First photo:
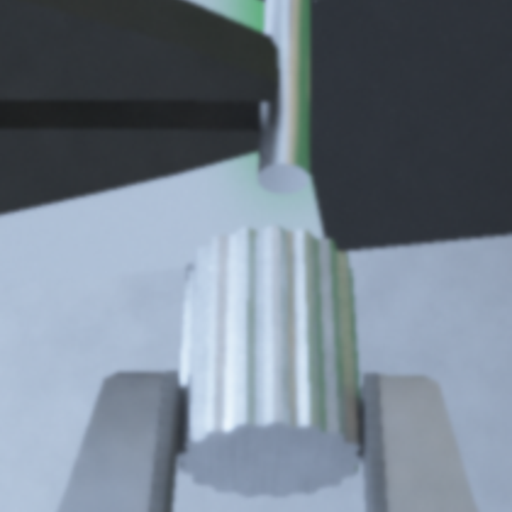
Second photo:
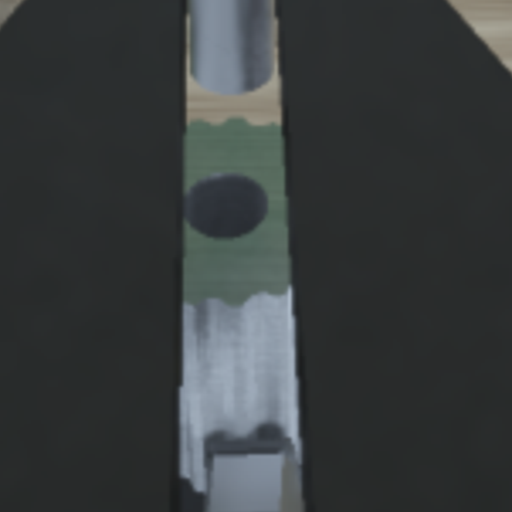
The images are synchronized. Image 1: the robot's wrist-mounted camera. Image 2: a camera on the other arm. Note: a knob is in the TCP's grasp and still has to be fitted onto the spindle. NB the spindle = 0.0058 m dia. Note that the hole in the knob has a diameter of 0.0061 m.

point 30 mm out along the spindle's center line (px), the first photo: (276, 440)
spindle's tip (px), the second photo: (232, 65)
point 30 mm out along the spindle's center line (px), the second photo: (238, 367)
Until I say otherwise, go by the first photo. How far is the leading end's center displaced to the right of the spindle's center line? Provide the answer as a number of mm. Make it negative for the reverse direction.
-1.2
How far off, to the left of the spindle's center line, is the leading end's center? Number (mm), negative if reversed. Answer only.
1.2
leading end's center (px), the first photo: (269, 272)
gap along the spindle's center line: 11.6 mm
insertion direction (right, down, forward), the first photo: [0.02, -0.76, 0.65]
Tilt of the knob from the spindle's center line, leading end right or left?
left
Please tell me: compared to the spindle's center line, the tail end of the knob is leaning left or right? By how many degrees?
right, 2 deg
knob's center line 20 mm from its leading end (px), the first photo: (270, 458)
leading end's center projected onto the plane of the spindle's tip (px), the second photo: (222, 77)
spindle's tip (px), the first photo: (283, 179)
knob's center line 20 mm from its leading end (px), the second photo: (233, 387)
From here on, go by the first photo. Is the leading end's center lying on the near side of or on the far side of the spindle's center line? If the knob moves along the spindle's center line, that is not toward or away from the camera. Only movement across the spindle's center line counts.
far side
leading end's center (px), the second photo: (225, 205)
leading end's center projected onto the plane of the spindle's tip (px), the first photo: (272, 182)
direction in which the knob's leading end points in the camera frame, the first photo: [-0.01, -0.75, 0.66]
